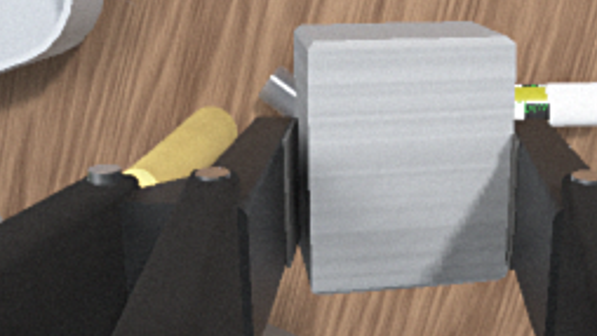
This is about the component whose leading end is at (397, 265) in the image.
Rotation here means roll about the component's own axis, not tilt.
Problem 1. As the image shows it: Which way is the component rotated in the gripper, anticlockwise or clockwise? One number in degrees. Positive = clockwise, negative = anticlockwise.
-12
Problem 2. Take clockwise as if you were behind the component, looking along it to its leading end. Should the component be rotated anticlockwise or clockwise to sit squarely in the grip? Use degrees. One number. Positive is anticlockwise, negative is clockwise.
-12
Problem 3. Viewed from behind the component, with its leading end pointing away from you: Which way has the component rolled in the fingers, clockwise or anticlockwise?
Anticlockwise
